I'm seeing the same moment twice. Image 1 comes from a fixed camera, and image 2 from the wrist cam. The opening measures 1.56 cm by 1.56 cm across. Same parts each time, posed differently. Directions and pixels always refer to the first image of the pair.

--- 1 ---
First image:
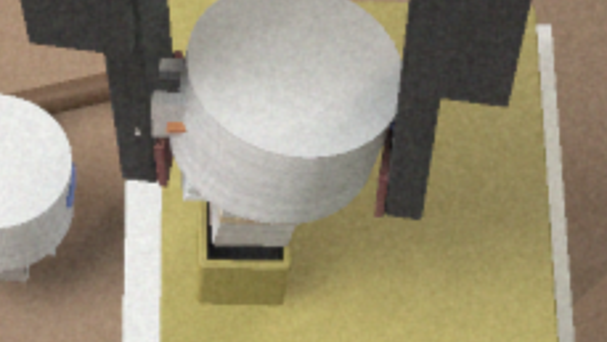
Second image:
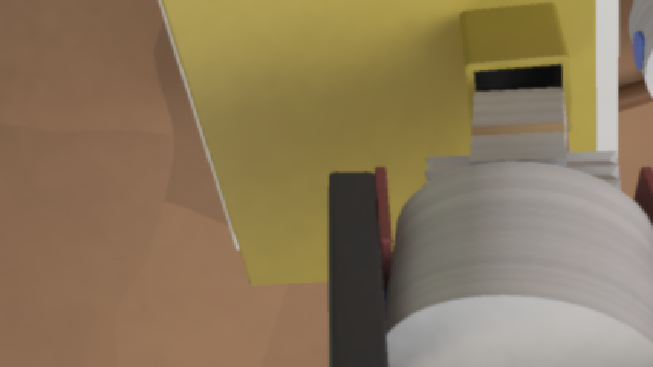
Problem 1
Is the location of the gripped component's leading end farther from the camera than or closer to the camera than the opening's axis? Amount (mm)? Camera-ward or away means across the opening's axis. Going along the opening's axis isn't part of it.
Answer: 0.0 mm

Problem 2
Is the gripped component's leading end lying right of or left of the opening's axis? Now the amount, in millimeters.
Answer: 0.0 mm

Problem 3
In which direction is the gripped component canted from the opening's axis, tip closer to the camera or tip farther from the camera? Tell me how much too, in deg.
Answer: Closer, 4°

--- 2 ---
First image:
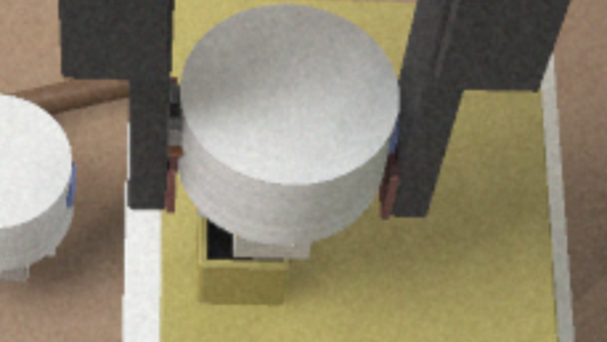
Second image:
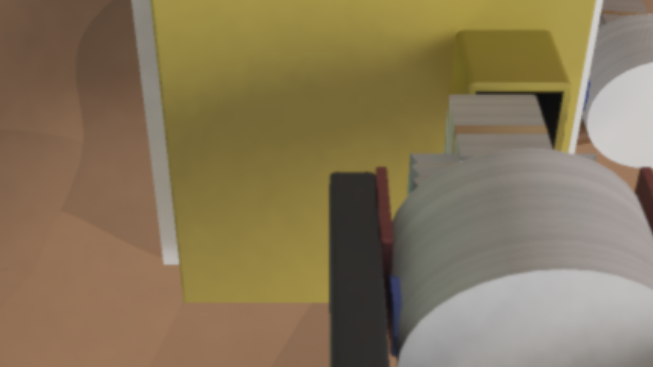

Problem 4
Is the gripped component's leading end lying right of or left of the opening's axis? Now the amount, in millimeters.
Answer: Right, 5.1 mm

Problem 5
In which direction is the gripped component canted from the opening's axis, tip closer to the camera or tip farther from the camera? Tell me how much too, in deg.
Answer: 0°

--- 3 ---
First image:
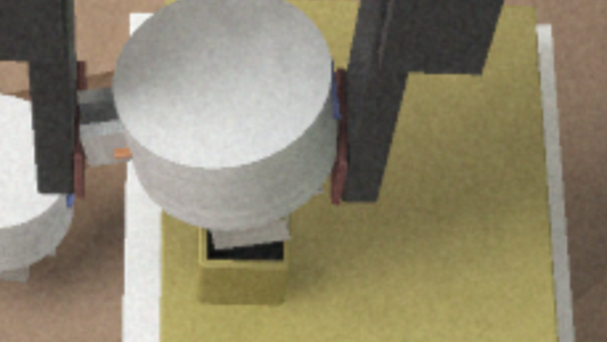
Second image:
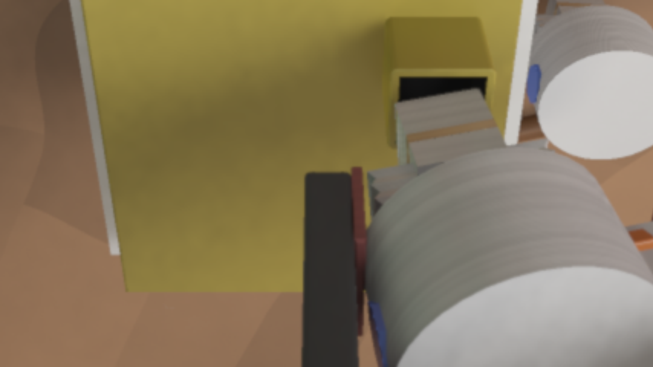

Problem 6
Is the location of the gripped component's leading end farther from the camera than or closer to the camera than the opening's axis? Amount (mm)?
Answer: Farther, 2.0 mm

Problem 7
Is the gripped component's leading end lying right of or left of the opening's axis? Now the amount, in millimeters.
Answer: Right, 0.5 mm

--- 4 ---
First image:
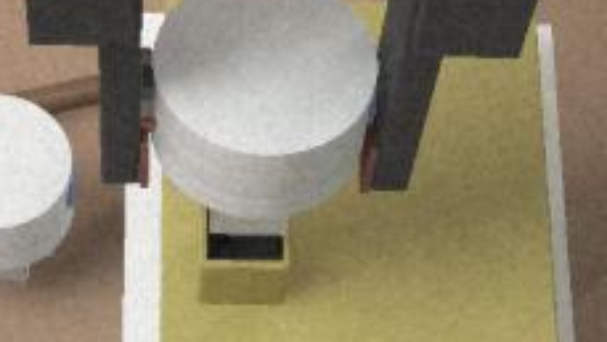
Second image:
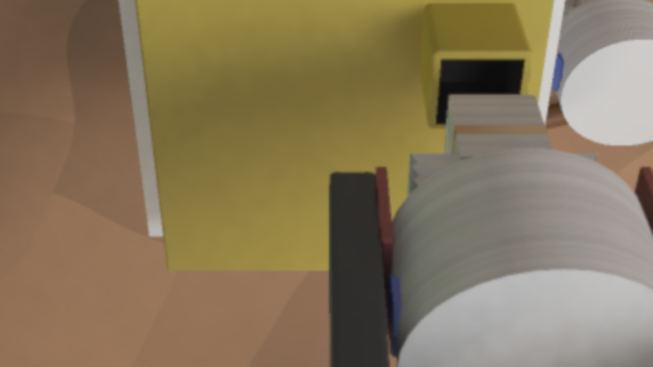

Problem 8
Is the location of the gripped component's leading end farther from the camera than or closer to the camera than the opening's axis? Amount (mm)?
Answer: 0.0 mm

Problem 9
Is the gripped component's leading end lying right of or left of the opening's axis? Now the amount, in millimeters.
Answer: 0.0 mm

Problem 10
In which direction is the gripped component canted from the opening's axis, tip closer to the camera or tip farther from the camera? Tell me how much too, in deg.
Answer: 0°

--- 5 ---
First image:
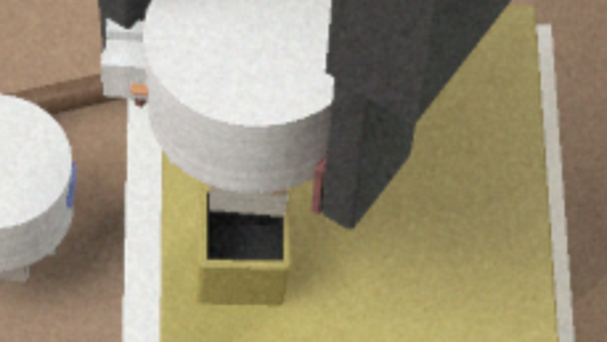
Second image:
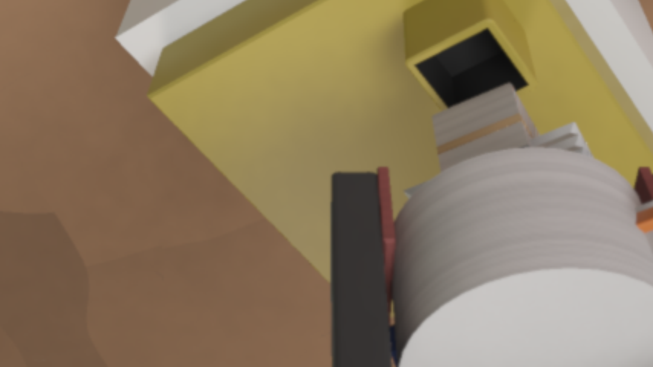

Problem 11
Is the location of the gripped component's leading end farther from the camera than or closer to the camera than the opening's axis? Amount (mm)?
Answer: Farther, 5.1 mm

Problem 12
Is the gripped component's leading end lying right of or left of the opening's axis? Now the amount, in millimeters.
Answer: 0.0 mm

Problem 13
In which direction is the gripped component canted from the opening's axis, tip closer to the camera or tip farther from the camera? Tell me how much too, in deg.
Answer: Closer, 1°

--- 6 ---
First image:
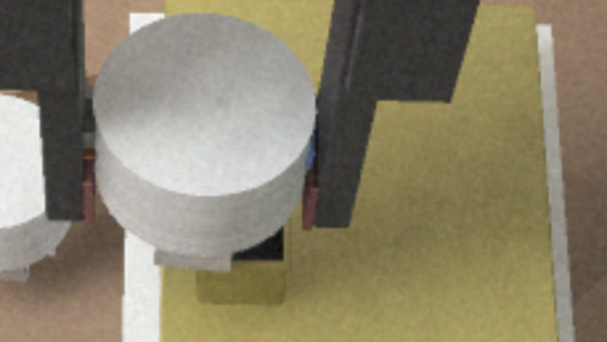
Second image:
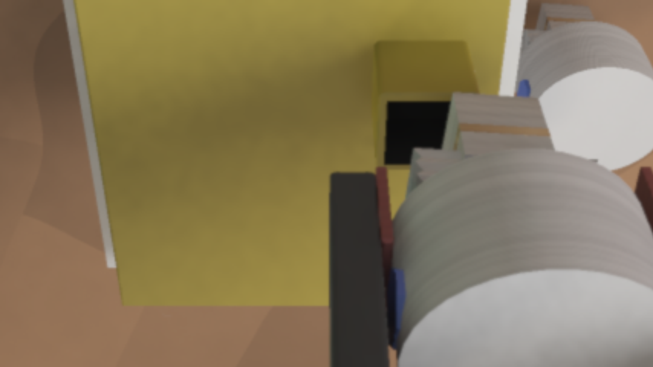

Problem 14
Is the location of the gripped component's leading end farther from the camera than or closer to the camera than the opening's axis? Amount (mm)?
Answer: Closer, 5.4 mm

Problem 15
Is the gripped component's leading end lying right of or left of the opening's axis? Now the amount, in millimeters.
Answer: Left, 9.9 mm

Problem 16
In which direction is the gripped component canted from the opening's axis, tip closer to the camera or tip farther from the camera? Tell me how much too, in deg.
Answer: 0°
